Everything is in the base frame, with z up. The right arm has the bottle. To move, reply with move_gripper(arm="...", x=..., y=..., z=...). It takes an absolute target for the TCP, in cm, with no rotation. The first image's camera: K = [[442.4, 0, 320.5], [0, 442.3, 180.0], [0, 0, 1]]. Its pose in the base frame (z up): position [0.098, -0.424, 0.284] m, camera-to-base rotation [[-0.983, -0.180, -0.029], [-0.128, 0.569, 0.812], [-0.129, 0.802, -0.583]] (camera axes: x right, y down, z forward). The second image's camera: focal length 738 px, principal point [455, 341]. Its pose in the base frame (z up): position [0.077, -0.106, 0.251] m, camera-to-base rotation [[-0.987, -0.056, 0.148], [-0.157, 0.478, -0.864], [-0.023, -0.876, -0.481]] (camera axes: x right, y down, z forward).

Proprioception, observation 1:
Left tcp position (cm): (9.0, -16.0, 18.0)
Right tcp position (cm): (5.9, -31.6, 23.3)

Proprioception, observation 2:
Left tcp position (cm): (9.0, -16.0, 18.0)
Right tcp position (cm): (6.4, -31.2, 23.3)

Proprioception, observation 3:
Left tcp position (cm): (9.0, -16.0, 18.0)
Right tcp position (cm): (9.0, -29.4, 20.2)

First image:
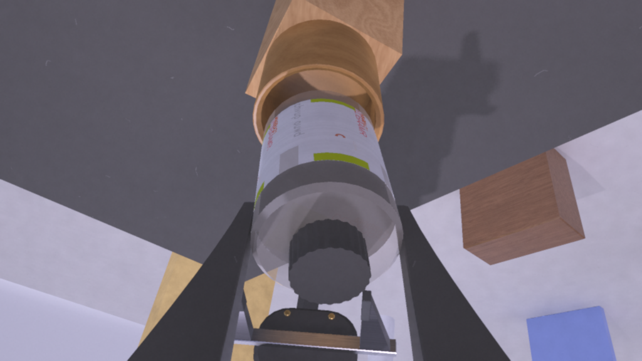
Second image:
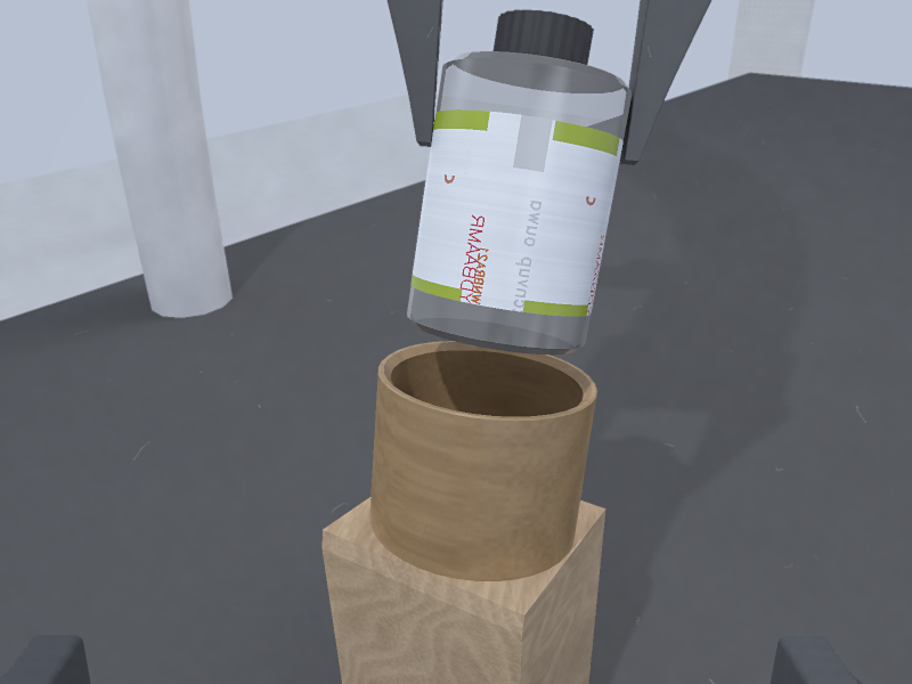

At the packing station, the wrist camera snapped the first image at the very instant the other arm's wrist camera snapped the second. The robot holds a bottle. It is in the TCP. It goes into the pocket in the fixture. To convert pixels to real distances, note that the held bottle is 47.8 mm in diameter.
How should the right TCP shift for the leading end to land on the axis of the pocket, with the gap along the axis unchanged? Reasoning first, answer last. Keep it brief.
Now at (9.0, -29.4, 20.2)
Move by (0.1, 0.0, 0.0)
x: 9.0 + 0.1 = 9.1
y: -29.4 + 0.0 = -29.4
z: 20.2 + 0.0 = 20.2
So: move_gripper(arm="right", x=9.1, y=-29.4, z=20.2)

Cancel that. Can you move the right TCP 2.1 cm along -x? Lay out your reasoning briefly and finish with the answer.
Now at (9.0, -29.4, 20.2)
Move by (-2.1, 0.0, 0.0)
x: 9.0 - 2.1 = 6.9
y: -29.4 + 0.0 = -29.4
z: 20.2 + 0.0 = 20.2
So: move_gripper(arm="right", x=6.9, y=-29.4, z=20.2)
